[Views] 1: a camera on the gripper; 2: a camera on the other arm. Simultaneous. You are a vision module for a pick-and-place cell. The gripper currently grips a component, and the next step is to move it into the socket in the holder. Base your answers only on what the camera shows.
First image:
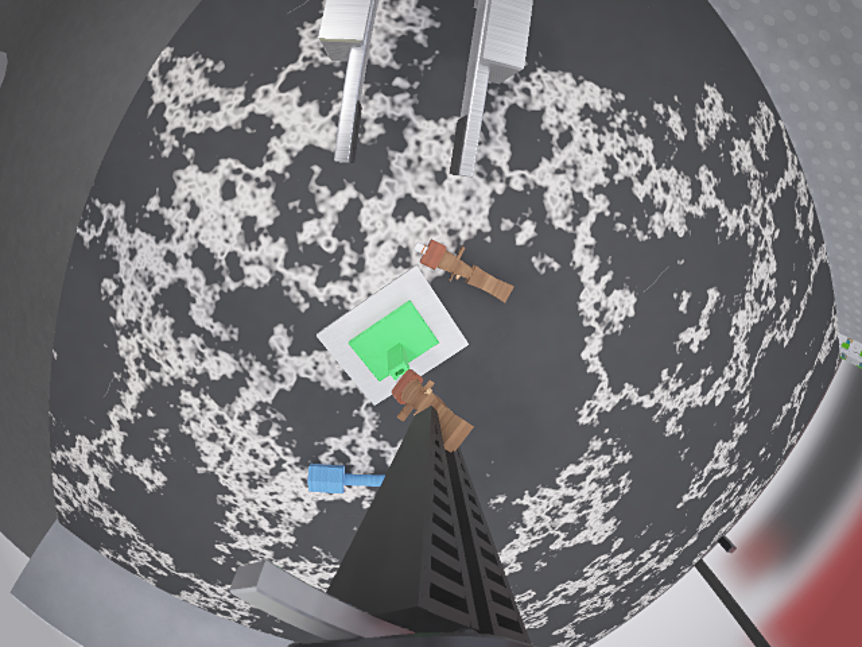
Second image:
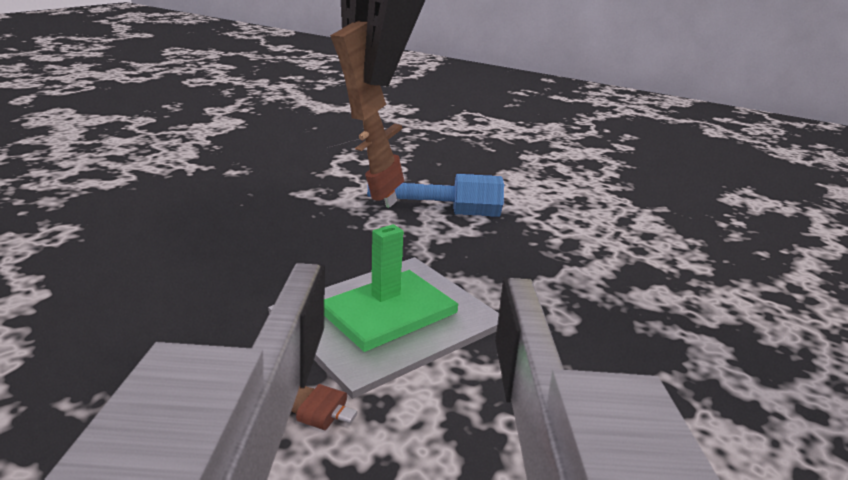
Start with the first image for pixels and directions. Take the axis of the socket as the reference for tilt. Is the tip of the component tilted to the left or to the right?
The tip is tilted to the left.
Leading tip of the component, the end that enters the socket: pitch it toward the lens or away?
Toward the lens
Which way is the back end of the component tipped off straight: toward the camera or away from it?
The back end is tipped toward the camera.
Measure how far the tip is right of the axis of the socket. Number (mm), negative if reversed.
-0.7
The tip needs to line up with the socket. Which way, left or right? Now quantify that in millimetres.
right, 0.7 mm
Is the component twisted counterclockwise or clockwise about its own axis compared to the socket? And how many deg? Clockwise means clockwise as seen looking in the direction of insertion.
Hard to tell from this view: probably between 1° clockwise and 33° counterclockwise. A closer look or another angle would help.
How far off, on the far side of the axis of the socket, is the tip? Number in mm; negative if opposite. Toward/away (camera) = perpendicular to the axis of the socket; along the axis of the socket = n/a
-2.3
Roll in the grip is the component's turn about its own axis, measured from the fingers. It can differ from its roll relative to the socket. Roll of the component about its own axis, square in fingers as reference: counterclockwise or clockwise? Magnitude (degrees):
Hard to tell from this view: probably between 2° clockwise and 33° counterclockwise. A closer look or another angle would help.
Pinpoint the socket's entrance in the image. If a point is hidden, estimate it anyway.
[399, 372]
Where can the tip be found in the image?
[399, 379]
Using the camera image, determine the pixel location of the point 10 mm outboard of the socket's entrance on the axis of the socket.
[400, 380]
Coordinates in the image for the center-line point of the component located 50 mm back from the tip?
[438, 417]
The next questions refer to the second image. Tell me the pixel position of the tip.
[391, 203]
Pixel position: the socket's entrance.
[388, 229]
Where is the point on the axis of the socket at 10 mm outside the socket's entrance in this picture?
[388, 206]
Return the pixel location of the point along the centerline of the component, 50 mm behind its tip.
[361, 80]
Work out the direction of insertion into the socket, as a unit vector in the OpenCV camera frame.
[-0.06, 0.89, 0.46]
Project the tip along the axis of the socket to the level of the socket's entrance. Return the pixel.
[390, 232]
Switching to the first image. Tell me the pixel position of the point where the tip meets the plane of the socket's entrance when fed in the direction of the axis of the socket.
[397, 368]
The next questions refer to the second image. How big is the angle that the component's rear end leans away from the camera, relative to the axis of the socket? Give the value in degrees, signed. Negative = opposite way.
-9
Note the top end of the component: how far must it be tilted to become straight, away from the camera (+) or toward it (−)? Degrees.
9°
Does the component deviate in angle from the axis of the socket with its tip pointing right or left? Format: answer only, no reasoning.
right
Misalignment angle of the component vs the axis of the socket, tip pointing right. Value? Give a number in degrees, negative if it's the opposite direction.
13
